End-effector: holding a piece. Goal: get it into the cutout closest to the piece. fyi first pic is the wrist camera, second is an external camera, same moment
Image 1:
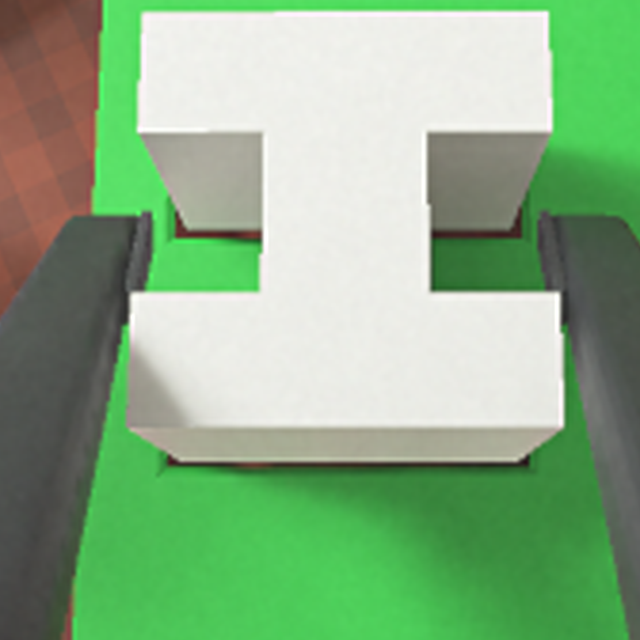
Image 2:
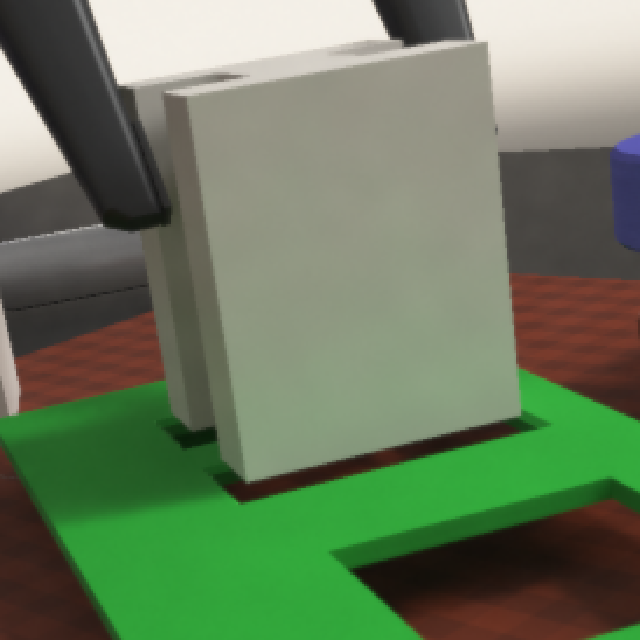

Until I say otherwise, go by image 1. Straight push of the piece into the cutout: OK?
Yes. It's lined up and straight, so guide it straight in.
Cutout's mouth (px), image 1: [348, 285]
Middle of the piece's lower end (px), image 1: [348, 292]
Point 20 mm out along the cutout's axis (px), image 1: [347, 257]
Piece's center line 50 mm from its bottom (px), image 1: [345, 213]
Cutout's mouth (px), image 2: [339, 423]
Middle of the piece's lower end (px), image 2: [335, 413]
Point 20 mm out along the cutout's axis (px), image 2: [321, 293]
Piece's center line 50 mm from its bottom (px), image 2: [290, 74]
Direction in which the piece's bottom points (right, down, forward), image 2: [0.15, 0.93, 0.34]
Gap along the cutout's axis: 1 mm
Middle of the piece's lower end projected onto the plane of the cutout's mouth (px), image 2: [336, 421]
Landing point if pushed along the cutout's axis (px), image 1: [348, 294]
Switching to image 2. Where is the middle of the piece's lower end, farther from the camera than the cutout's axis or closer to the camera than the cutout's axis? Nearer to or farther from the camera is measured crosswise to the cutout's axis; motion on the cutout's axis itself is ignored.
Farther
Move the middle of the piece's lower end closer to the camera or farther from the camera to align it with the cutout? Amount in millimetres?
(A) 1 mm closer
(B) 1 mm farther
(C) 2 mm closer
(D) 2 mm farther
A
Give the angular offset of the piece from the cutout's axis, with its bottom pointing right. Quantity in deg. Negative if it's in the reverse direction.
0
